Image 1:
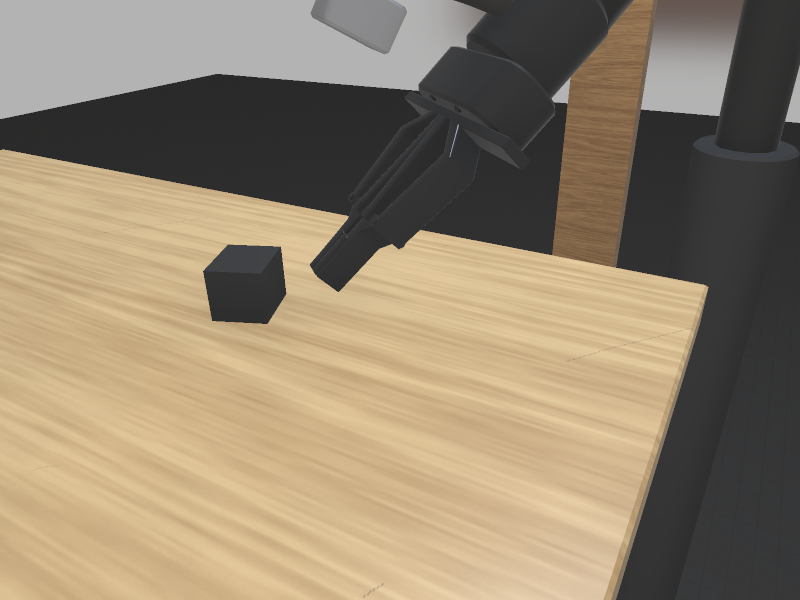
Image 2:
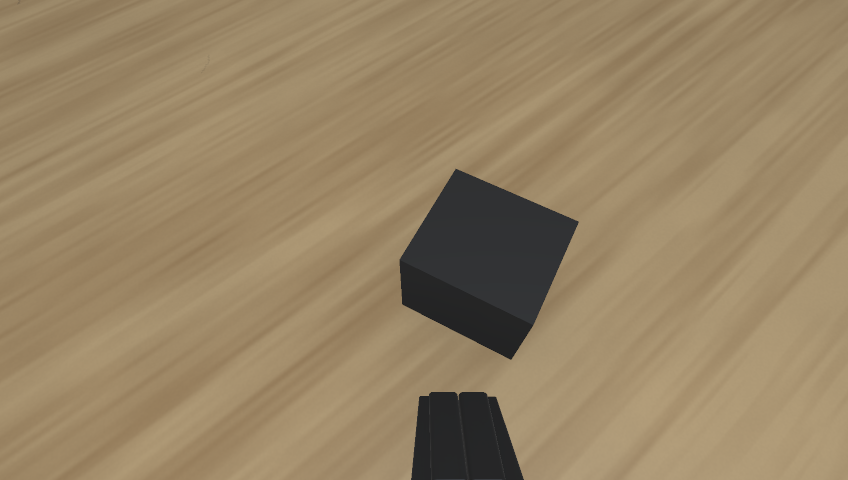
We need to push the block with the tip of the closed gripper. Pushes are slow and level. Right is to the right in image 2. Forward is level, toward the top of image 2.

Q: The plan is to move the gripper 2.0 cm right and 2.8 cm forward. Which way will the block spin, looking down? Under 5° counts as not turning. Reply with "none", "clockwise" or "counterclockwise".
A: counterclockwise

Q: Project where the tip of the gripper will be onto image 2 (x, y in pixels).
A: [525, 317]

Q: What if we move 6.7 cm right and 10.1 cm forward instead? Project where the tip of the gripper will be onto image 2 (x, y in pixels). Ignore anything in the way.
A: [640, 118]

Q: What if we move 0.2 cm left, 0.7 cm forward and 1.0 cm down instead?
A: [447, 405]

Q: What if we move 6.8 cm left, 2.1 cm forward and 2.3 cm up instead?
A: [161, 309]
